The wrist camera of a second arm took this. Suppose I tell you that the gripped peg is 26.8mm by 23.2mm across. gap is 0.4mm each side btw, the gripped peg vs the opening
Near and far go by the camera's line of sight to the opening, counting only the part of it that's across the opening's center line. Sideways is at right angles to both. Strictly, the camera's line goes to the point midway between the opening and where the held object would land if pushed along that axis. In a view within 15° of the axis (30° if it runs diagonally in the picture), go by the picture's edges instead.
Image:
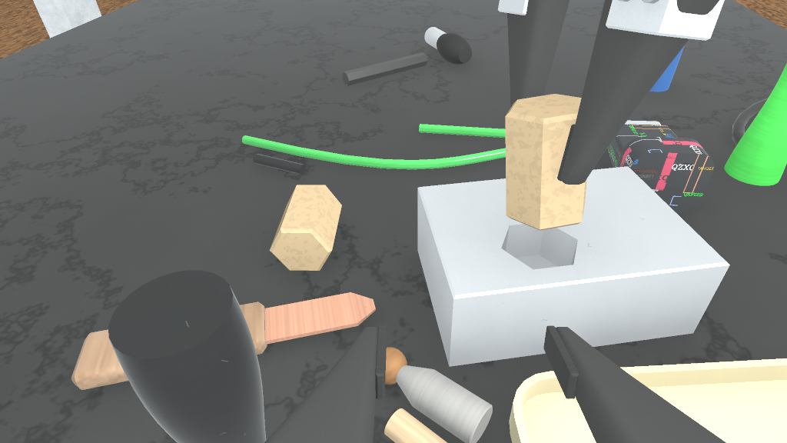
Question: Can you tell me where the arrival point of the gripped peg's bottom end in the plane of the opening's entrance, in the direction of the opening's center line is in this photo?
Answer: [539, 244]
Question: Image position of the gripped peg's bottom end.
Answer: [545, 212]
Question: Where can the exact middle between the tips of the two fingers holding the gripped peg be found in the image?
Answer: [543, 164]
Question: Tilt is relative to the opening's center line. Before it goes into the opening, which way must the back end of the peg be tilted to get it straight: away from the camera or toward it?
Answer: The back end must be tilted 5° toward the camera.
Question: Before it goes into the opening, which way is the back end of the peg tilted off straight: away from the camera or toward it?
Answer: The back end is tilted 5° away from the camera.
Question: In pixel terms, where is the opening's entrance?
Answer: [539, 244]
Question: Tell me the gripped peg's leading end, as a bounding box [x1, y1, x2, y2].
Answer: [511, 196, 580, 229]
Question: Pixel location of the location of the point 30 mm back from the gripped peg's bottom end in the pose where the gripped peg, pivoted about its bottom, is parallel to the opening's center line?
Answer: [562, 128]
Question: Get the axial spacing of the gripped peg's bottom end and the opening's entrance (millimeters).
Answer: 14 mm
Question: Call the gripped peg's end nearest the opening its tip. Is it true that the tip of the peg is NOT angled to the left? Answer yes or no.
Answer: yes
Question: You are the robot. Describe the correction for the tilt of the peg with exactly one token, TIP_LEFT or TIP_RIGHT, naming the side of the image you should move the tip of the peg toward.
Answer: TIP_LEFT
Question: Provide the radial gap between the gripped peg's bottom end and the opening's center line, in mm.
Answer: 0 mm
